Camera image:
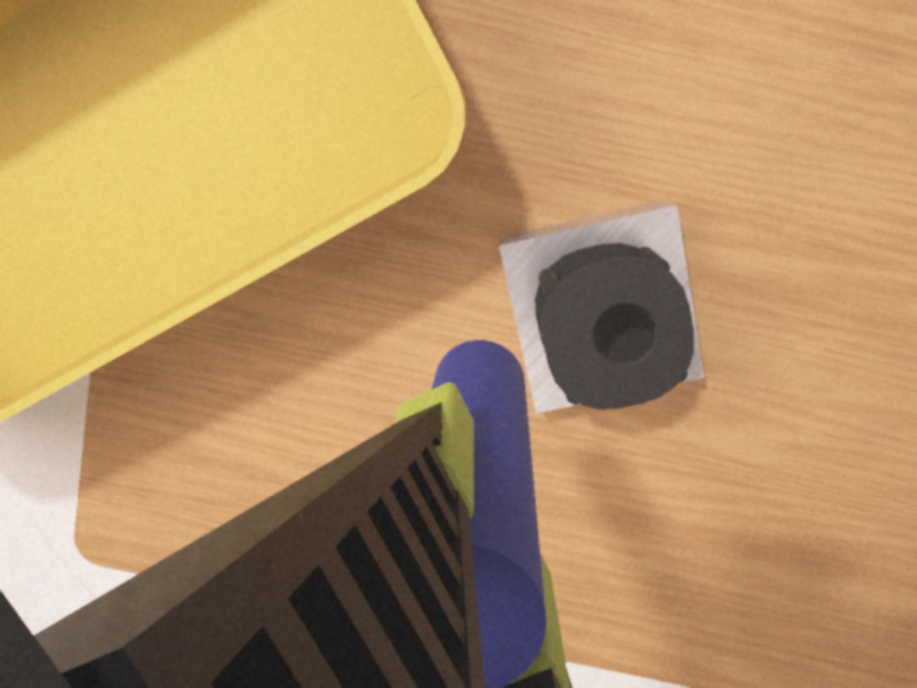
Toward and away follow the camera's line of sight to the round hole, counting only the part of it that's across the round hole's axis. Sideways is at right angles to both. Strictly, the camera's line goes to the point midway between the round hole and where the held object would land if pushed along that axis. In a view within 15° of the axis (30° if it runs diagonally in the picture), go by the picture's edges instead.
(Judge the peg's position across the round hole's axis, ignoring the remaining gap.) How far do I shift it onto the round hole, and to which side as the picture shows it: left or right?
31.8 mm to the right
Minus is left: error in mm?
-31.8 mm
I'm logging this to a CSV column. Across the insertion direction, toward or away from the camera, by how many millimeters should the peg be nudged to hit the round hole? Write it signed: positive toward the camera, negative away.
-25.6
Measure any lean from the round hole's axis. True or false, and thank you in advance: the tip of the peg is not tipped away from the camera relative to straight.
False
